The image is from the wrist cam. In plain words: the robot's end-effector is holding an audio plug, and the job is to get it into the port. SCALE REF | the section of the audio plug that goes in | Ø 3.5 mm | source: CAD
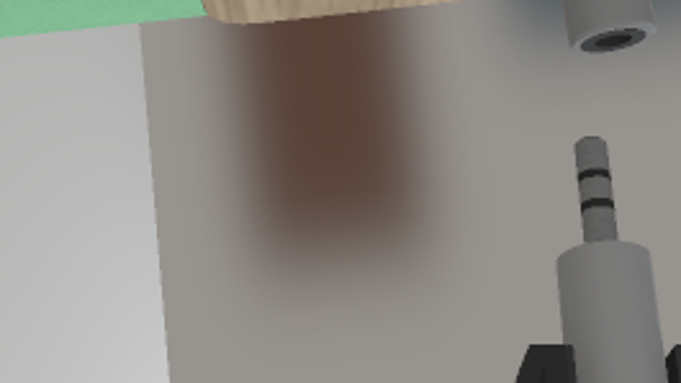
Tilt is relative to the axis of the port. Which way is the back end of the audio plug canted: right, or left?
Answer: It's canted left.

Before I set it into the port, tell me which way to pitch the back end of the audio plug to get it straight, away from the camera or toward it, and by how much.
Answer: Away from the camera by 16°

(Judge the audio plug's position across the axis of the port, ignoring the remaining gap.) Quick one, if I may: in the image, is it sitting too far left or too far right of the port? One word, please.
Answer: left

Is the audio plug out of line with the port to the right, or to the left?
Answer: left
